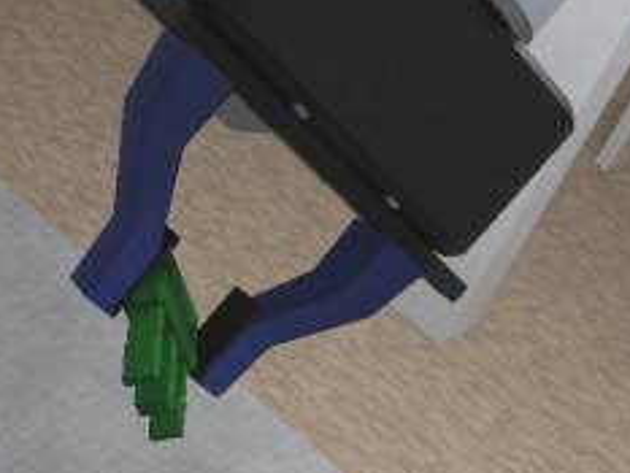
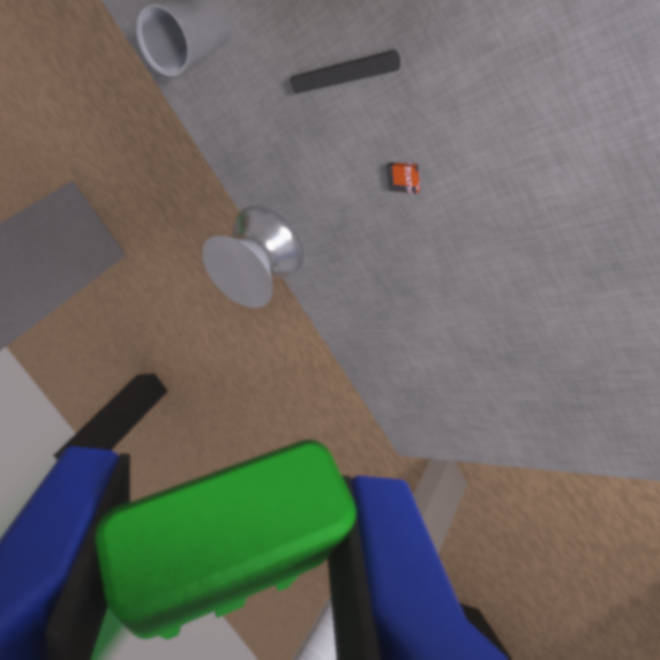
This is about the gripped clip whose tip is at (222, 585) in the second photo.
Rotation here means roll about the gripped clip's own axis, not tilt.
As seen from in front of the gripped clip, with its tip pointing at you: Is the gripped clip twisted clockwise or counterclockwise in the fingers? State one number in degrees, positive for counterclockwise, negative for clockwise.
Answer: -25

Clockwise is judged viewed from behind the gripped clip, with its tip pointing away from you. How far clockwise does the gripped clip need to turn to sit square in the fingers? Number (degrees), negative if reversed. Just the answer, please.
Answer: +25

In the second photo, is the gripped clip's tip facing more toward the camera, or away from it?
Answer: away

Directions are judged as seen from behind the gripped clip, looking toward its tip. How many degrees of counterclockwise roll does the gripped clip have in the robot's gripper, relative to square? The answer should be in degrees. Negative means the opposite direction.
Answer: +25
